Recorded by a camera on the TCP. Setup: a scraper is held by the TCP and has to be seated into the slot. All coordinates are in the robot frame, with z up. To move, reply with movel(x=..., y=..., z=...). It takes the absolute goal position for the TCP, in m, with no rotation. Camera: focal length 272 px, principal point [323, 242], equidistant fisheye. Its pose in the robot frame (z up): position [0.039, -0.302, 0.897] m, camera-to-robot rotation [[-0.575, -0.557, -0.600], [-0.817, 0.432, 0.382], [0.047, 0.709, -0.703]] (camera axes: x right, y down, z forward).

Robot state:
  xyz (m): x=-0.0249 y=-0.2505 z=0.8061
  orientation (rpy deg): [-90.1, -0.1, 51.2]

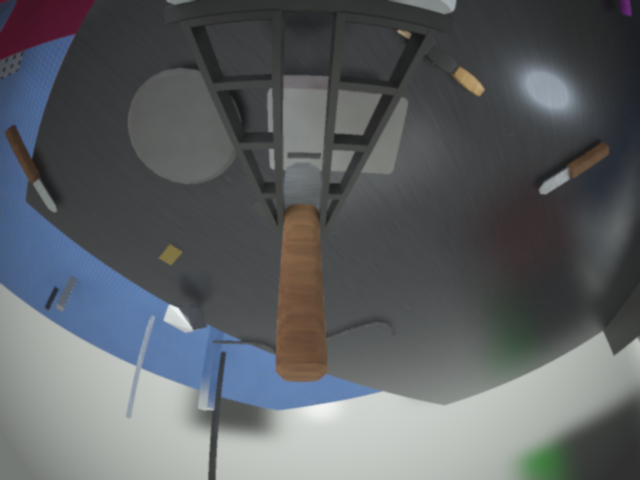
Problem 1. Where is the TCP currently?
x=-0.0249 y=-0.2505 z=0.8061
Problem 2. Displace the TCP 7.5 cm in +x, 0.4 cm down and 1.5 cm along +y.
movel(x=0.0501, y=-0.2355, z=0.8021)
